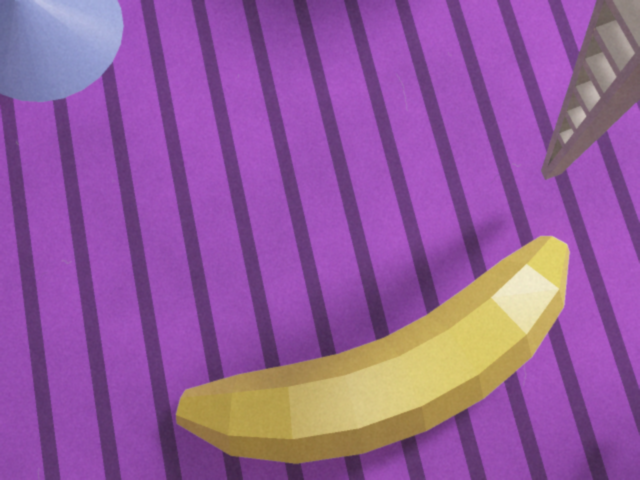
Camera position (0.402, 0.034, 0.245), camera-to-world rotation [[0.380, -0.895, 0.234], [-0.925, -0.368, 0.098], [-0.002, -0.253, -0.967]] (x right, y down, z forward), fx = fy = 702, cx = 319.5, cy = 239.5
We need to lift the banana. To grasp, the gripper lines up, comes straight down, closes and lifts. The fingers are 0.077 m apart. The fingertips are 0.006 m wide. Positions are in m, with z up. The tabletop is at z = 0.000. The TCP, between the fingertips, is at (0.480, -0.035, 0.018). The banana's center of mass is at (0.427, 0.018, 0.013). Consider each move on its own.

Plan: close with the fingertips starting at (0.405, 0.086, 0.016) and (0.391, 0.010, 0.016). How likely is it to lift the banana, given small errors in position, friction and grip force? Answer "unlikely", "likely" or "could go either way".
unlikely

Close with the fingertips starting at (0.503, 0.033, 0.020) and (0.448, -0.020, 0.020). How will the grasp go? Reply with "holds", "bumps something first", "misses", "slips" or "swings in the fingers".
slips

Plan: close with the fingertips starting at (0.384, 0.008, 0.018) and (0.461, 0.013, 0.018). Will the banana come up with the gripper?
No

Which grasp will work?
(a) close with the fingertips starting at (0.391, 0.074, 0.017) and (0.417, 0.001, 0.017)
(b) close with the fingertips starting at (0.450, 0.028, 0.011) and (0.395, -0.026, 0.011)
(b)
